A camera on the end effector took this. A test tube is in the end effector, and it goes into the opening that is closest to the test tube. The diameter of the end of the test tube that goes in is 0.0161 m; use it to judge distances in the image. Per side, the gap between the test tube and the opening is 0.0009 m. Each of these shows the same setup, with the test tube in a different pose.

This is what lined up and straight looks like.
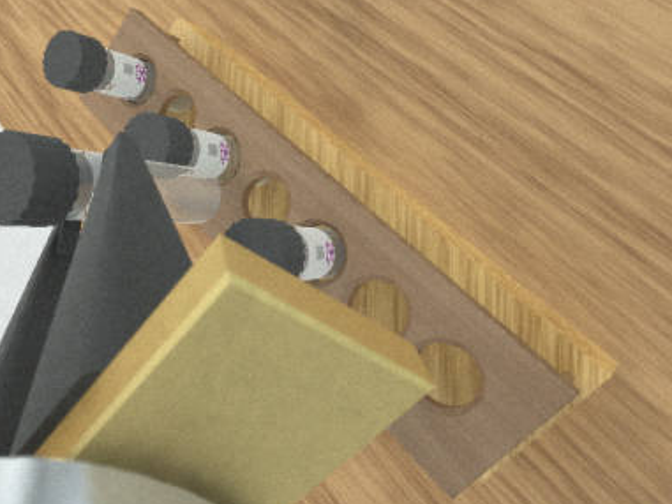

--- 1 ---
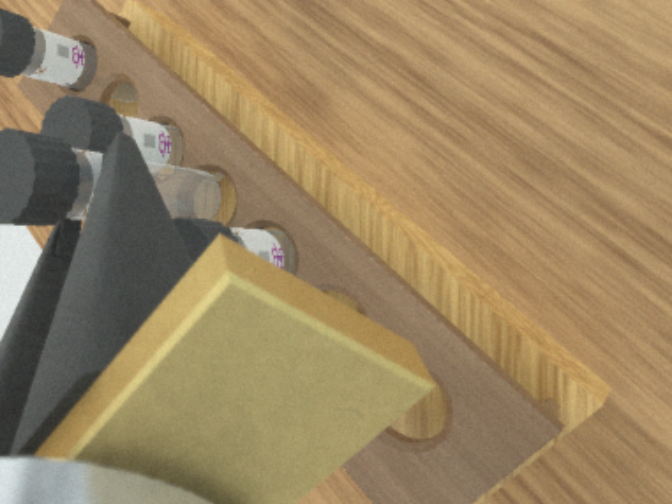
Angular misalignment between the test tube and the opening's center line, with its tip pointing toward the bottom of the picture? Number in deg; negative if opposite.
0
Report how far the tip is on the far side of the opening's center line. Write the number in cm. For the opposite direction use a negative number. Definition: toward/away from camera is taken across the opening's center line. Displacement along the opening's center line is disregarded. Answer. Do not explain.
+0.07
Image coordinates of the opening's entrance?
[206, 200]
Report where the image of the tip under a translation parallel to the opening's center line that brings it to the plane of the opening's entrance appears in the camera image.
[204, 198]
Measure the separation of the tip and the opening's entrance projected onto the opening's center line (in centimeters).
0.26 cm

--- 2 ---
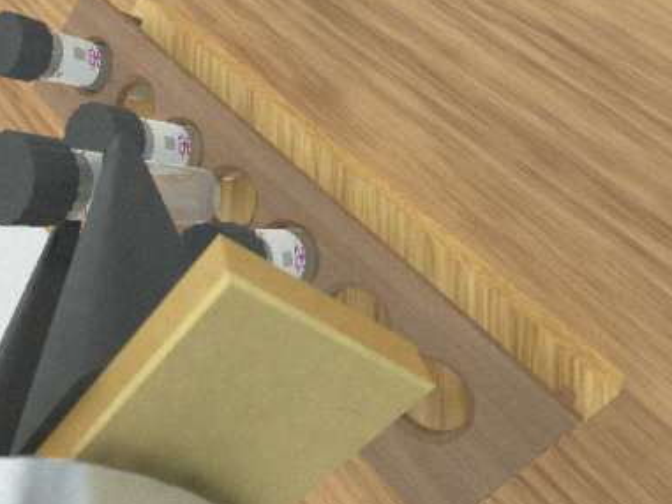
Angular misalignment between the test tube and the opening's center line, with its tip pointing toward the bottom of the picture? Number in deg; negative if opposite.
+2
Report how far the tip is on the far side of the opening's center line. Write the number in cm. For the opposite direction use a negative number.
+0.32
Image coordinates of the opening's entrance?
[226, 200]
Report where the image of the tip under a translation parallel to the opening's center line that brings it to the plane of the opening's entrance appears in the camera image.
[217, 197]
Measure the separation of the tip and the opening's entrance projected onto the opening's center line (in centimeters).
0.96 cm
